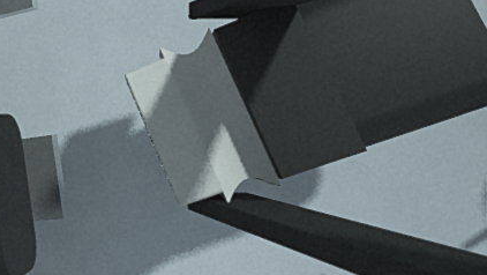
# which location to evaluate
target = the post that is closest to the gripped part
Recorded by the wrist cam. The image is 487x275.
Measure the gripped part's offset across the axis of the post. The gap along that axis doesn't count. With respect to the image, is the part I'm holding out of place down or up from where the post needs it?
up
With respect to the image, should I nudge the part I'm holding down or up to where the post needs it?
down
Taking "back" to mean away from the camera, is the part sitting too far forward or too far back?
too far forward
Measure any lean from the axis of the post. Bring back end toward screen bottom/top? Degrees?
Toward screen bottom, 14°
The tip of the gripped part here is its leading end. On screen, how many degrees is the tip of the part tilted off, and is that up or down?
14°, down
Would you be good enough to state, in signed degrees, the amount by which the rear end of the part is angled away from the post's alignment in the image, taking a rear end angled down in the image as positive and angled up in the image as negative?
-14°
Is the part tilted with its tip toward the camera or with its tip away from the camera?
It's tilted 11° with its tip toward the camera.
